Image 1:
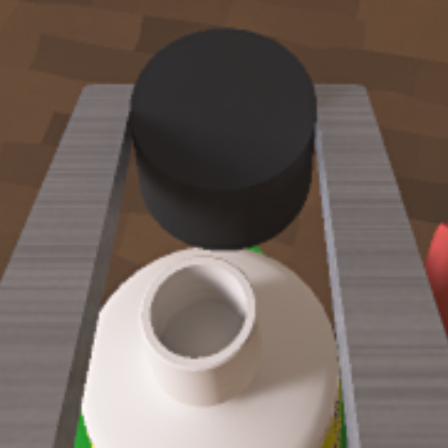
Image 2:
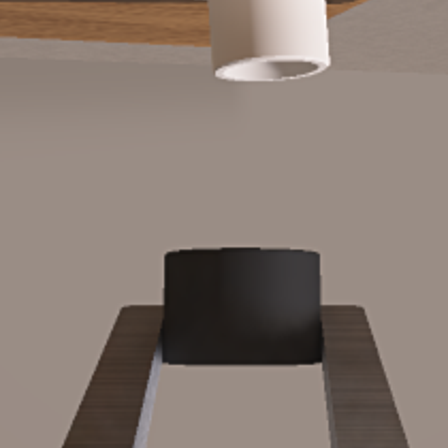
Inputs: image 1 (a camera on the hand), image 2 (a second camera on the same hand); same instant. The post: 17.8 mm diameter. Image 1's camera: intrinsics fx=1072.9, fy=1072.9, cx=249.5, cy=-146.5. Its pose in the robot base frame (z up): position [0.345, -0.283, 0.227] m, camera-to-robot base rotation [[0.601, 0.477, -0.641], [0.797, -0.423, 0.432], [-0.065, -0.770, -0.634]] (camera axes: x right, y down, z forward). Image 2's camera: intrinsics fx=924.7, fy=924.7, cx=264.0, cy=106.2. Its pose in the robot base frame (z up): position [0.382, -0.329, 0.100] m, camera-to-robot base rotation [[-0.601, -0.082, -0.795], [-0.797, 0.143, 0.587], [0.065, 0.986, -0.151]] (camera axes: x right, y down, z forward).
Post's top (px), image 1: (198,309)
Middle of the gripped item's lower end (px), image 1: (225,169)
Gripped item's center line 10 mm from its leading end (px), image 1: (224,130)
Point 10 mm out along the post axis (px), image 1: (191,274)
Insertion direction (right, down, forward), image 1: [0.06, 0.77, 0.63]
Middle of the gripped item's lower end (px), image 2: (242,253)
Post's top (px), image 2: (271,70)
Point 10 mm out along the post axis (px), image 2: (275,136)
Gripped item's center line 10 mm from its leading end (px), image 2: (242,320)
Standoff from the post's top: 27.1 mm
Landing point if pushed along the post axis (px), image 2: (232,79)
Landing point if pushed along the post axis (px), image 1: (239,272)

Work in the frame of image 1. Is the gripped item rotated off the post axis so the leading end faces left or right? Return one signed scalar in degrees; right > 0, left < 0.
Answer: -2.9

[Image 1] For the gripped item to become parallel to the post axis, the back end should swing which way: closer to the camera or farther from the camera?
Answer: Farther

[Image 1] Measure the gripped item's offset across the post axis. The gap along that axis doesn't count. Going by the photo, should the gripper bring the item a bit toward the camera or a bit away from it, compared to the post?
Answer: A bit toward the camera, 4.5 mm.

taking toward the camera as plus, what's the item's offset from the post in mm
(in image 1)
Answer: -4.5 mm
